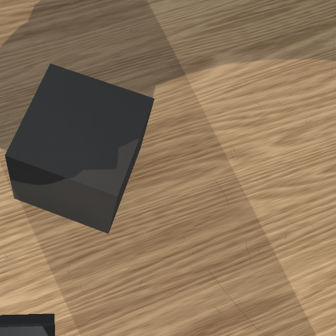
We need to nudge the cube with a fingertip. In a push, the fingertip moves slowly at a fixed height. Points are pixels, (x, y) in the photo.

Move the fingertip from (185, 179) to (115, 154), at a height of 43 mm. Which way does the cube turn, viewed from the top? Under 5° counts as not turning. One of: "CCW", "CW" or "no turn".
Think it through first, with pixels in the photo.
In the photo, it goes mostly left.
The center of mass is at (80, 151). Projected to the push's height, it's at (80, 142).
The push's line passes through the center of mass.
Pushing left, through the center of mass, slides it with almost no turn.
Answer: no turn
